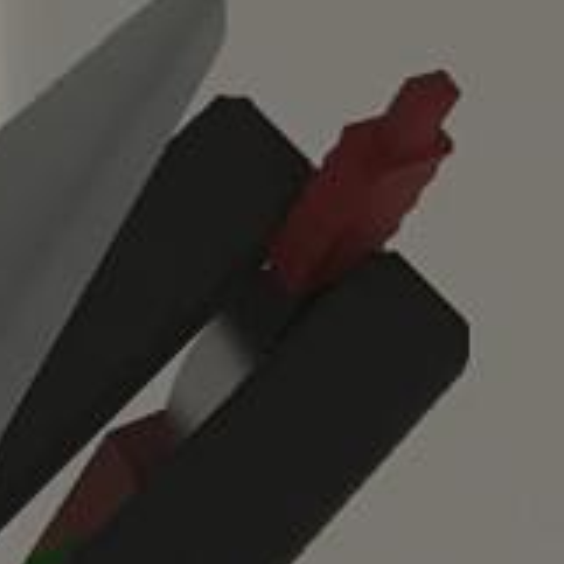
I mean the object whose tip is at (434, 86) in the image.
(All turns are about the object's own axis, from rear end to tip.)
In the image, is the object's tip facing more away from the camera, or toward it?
Toward

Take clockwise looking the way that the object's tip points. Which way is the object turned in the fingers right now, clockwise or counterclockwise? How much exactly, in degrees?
14 degrees counterclockwise

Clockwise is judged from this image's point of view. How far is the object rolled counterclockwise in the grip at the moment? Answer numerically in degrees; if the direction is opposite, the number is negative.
-14

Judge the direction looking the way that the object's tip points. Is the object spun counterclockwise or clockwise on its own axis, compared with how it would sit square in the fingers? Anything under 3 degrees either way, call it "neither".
Counterclockwise
